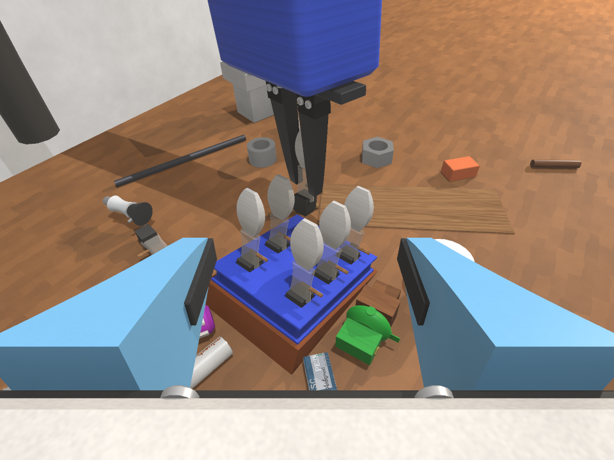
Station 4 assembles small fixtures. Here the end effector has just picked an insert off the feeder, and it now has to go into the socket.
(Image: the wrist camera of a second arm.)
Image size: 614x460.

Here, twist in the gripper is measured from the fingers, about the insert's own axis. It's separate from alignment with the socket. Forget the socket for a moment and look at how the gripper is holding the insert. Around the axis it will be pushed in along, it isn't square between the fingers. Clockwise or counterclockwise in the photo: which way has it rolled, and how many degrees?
counterclockwise, 14 degrees
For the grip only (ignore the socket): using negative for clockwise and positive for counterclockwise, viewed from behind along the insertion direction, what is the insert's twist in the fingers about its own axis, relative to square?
14°
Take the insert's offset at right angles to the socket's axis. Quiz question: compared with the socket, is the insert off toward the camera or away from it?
Away from it
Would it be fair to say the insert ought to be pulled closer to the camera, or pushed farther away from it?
pulled
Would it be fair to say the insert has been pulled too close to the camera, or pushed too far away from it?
pushed
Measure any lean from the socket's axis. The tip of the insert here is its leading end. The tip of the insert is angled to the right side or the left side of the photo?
It is angled to the right side.
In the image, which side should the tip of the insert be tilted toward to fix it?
Left
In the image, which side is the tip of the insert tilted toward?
Right
